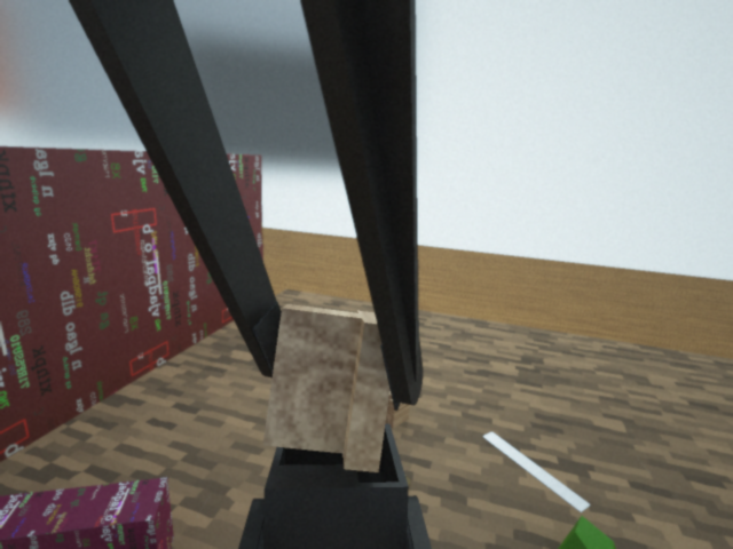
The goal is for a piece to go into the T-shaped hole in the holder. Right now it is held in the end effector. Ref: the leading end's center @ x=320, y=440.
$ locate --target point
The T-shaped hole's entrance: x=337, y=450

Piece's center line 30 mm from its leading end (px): x=334, y=340
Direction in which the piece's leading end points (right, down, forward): [-0.14, 0.99, 0.00]
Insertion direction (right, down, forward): [-0.03, 1.00, 0.07]
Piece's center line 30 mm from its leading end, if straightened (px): x=322, y=341
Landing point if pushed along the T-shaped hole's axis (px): x=319, y=458
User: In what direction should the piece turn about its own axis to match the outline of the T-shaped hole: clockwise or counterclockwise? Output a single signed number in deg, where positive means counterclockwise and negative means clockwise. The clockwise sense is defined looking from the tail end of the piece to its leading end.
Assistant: 0
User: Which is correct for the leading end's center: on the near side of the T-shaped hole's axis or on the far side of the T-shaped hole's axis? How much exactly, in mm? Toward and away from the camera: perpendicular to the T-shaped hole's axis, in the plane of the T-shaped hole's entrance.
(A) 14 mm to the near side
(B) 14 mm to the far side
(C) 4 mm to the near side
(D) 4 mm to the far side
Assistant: C
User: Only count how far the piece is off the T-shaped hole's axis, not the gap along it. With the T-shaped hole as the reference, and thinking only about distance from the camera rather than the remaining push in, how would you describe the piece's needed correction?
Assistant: Further from the camera
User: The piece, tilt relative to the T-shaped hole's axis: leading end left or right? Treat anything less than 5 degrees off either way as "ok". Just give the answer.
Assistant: Left
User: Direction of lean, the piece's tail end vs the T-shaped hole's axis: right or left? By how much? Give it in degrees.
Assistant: Right, 7 degrees
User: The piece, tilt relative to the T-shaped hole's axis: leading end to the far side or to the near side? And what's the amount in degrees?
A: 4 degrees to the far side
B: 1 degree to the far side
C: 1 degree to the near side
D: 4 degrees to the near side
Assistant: D
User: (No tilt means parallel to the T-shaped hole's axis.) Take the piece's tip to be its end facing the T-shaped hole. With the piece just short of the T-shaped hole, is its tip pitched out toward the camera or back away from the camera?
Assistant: Out toward the camera
